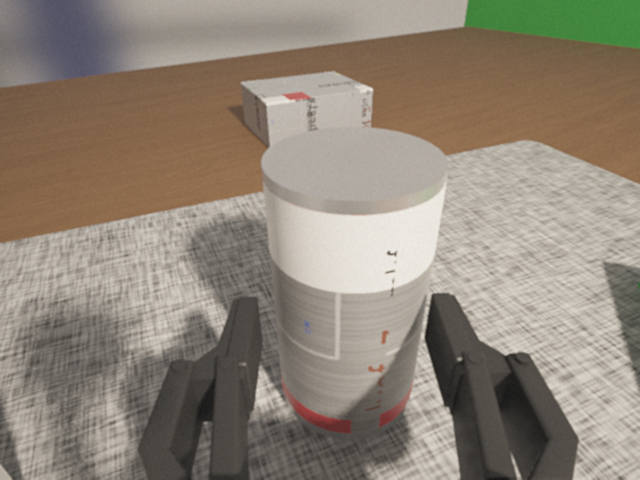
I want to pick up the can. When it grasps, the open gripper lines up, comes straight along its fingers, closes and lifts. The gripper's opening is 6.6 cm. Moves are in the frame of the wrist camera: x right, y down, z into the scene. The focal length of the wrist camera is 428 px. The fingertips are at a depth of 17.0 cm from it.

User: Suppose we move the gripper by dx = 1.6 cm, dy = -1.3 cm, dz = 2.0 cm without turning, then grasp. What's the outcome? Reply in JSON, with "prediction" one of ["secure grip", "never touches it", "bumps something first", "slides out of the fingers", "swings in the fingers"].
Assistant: {"prediction": "bumps something first"}

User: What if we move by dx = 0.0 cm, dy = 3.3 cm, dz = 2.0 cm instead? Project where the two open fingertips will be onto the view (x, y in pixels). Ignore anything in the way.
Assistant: (266, 386) and (415, 383)

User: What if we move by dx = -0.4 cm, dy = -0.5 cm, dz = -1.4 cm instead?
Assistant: (243, 313) and (424, 309)
